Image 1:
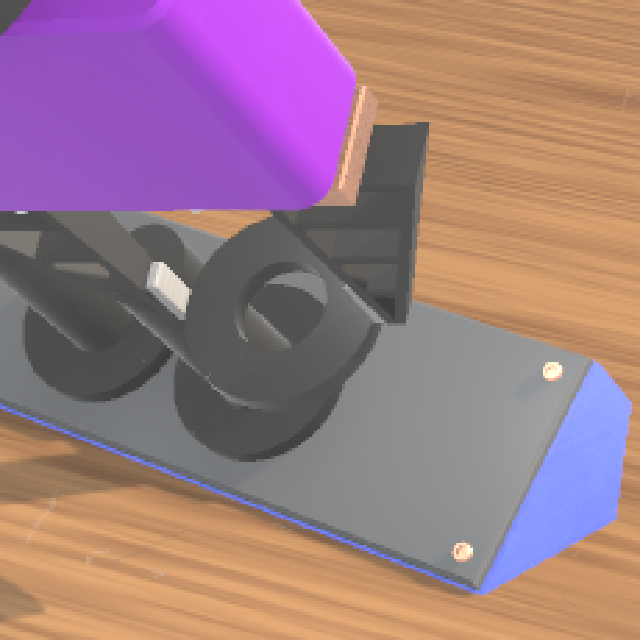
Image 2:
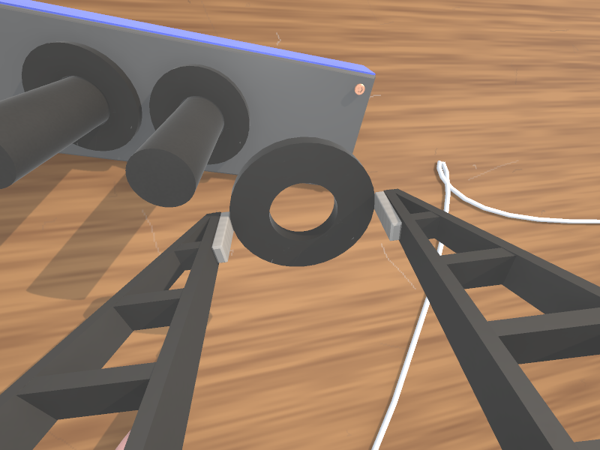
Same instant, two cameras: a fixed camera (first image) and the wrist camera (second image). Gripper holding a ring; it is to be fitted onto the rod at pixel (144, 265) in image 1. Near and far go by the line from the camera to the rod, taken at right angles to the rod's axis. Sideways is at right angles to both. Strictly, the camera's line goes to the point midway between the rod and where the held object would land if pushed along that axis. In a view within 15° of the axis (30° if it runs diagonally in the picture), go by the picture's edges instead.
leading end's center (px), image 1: x=289, y=316
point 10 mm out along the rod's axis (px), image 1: x=120, y=242
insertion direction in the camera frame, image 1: [0.43, 0.31, 0.85]
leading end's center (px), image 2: x=301, y=205
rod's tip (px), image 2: x=161, y=180
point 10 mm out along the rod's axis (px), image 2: x=148, y=200
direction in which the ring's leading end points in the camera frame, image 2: [-0.12, -0.58, 0.81]
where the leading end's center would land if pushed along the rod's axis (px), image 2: x=301, y=199
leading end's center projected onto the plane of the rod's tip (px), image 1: x=295, y=322
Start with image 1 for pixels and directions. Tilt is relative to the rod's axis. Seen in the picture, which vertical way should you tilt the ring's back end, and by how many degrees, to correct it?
Down, 3.0°
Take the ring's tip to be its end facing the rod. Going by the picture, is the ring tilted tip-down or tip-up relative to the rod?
tip-down
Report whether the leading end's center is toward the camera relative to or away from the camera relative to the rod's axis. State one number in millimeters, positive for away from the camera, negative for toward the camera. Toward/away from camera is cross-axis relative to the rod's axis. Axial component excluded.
-36
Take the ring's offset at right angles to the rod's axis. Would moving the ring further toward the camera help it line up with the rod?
No
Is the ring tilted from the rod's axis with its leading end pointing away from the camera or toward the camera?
away
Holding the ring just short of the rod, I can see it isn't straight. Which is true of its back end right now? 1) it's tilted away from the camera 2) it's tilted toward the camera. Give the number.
2
